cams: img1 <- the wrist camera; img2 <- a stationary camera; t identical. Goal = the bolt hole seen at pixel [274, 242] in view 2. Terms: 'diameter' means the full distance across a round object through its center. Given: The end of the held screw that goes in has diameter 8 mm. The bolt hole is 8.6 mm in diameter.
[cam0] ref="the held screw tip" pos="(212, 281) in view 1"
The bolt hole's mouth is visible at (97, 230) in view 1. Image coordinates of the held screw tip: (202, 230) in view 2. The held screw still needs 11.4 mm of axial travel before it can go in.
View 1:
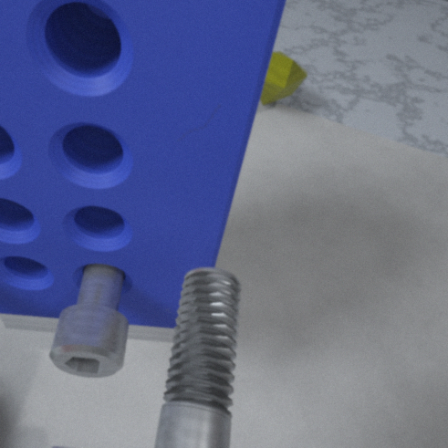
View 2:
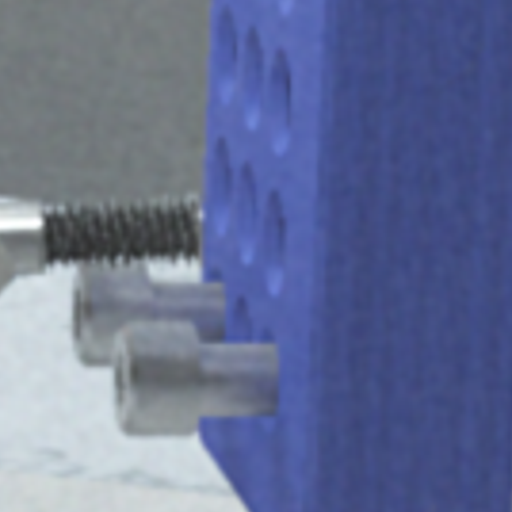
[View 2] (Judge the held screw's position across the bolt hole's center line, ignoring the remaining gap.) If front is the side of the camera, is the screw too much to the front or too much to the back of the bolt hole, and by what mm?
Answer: Too much to the front, 19 mm.

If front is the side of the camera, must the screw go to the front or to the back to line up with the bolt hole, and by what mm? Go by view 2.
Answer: To the back, 19 mm.

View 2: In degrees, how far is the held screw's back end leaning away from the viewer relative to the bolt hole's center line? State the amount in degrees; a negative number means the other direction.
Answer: +8

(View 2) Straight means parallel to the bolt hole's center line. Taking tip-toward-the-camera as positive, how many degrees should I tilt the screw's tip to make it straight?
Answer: -8 degrees

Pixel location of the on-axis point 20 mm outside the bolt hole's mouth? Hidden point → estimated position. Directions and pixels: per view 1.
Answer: (69, 347)

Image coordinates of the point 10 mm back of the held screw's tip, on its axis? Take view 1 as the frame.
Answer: (203, 354)

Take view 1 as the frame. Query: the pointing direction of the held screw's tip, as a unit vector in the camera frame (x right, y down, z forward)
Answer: [0.19, -0.75, 0.63]

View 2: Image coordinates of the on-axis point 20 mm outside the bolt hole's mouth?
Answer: (90, 241)

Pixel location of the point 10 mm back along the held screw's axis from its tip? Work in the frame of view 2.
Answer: (105, 234)

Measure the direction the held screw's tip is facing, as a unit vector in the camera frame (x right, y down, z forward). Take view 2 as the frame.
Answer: [1.00, -0.05, -0.06]

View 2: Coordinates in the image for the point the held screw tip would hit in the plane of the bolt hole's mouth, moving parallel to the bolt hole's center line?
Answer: (310, 230)

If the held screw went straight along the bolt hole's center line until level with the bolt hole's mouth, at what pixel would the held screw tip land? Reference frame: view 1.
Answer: (210, 219)

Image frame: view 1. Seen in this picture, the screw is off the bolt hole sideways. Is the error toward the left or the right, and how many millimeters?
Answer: Toward the right, 18 mm

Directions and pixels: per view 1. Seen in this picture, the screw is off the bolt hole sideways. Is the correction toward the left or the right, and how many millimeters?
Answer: Toward the left, 18 mm
